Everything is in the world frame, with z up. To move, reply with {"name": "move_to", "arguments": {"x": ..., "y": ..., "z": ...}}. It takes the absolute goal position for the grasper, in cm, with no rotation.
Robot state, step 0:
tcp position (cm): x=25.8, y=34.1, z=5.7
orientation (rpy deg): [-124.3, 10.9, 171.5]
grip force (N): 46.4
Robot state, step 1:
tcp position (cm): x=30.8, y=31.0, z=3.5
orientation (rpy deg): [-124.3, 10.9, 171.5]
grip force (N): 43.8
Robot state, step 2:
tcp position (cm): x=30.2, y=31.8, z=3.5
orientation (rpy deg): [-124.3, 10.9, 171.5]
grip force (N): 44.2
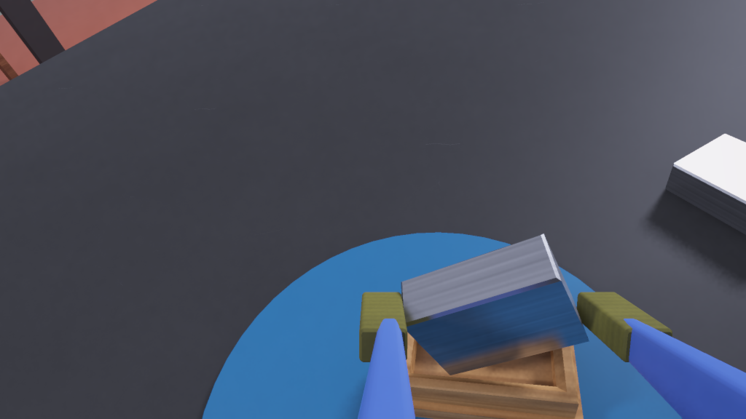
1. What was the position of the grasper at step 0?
x=25.8, y=34.1, z=5.7
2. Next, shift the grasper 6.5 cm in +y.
{"name": "move_to", "arguments": {"x": 30.2, "y": 38.3, "z": 3.5}}
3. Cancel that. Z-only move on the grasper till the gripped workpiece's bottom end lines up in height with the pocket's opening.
{"name": "move_to", "arguments": {"x": 30.2, "y": 31.8, "z": 2.9}}
